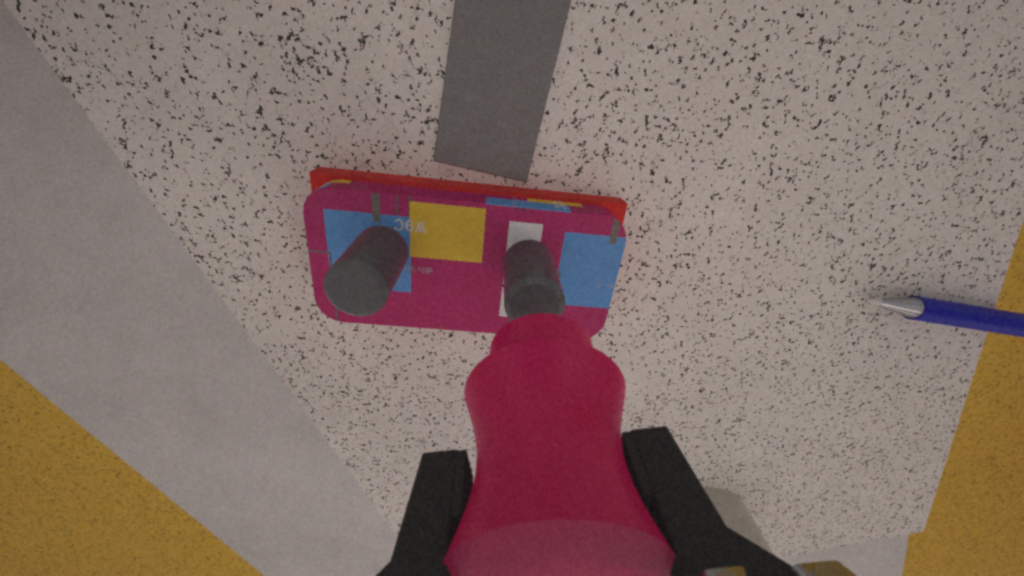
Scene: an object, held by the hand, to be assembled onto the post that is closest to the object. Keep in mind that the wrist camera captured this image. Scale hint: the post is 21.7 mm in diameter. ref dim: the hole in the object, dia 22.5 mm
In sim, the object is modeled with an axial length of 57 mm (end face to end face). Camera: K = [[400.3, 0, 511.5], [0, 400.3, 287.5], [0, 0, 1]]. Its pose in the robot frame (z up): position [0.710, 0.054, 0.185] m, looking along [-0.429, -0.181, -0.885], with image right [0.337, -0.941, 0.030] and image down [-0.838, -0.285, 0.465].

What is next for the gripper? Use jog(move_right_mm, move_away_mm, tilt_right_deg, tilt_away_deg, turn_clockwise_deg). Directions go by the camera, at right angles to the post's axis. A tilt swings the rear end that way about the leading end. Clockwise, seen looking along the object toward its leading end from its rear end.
jog(0.4, -2.1, 3, -8, 0)

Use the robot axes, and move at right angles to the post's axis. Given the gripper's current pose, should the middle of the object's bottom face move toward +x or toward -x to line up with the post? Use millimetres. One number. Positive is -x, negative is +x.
-2.0

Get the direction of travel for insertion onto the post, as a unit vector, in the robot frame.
[0.00, 0.00, -1.00]

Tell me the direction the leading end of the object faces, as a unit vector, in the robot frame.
[0.14, 0.02, -0.99]

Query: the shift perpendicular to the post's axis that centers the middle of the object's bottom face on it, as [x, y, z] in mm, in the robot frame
[2.0, 0.7, 0.0]

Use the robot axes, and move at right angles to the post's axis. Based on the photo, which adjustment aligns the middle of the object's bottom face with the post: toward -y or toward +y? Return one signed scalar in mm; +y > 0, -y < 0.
0.7

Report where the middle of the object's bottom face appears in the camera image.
[541, 352]

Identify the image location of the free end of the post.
[535, 306]

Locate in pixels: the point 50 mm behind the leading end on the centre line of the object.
[554, 531]

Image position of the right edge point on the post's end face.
[560, 302]

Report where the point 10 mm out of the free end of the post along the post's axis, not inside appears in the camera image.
[537, 322]

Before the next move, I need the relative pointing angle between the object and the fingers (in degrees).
8 degrees

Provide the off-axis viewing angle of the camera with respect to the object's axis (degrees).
45 degrees

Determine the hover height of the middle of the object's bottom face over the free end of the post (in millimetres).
23.4 mm

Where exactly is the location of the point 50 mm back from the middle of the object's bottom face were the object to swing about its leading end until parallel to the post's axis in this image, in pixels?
[565, 512]

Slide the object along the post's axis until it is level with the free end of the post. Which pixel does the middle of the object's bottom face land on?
[534, 311]

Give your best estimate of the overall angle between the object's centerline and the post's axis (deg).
8 degrees
